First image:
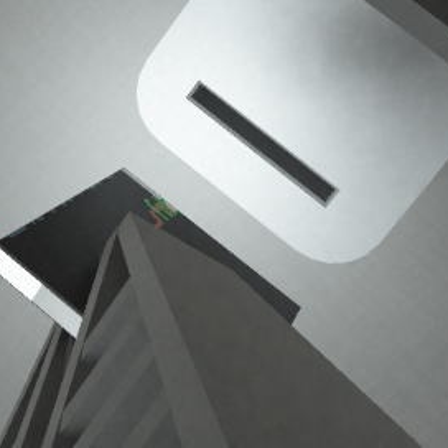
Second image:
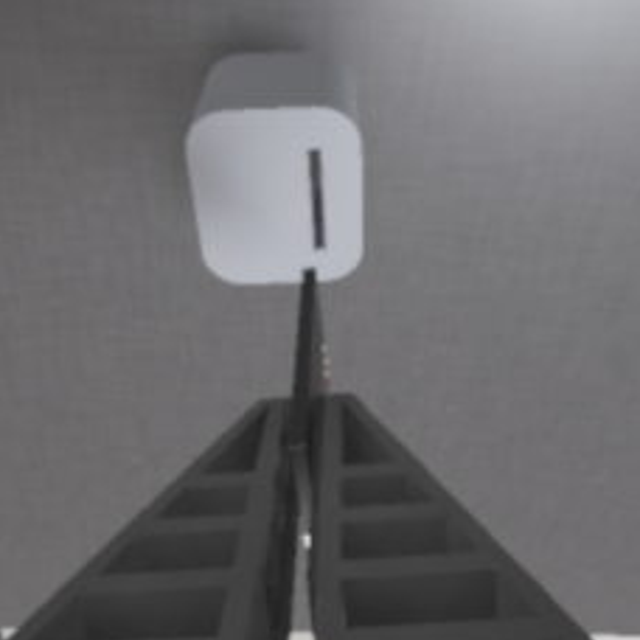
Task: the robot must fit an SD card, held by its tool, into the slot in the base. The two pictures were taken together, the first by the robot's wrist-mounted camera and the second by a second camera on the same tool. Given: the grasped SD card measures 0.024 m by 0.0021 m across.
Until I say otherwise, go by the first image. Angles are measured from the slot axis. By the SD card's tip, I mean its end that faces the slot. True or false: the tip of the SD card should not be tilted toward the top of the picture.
False

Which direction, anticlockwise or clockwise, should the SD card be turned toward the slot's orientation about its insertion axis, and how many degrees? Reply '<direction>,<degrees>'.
clockwise,2

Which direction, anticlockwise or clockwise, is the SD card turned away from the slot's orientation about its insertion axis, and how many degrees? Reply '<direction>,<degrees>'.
anticlockwise,2

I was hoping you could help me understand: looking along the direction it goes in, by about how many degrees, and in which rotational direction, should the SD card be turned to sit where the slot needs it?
2° clockwise

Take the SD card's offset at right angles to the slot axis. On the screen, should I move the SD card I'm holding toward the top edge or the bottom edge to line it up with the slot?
top

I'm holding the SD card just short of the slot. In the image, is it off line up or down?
down

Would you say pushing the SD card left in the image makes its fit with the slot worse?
No
